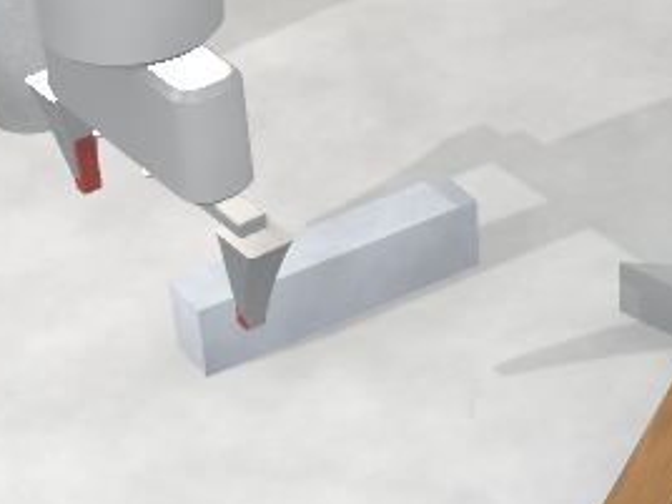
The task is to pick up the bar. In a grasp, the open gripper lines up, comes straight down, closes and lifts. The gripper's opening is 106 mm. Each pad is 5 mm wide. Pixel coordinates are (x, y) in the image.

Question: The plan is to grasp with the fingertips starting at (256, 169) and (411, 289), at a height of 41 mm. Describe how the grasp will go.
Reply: The fingers miss it, and close on air.
